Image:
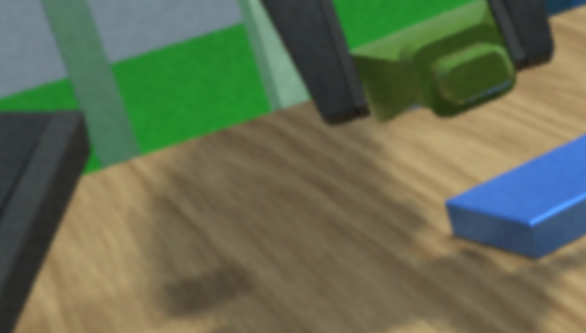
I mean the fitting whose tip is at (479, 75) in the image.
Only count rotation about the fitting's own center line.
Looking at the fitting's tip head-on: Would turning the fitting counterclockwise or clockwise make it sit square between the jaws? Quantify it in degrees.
6° clockwise
